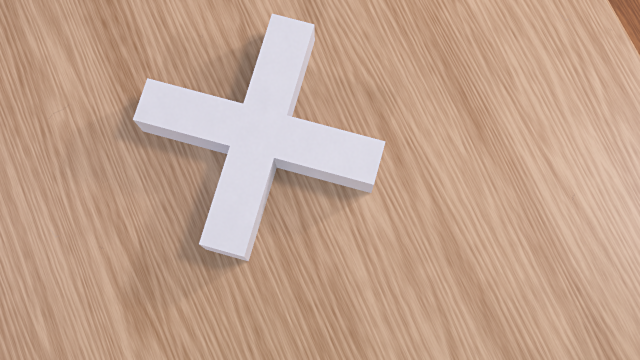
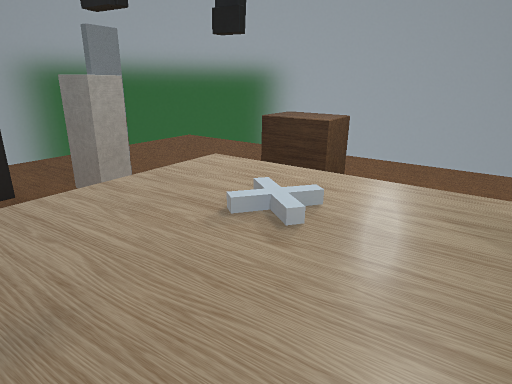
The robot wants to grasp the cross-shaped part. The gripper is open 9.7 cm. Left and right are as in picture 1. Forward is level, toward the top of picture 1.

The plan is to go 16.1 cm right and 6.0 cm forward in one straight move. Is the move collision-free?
Yes
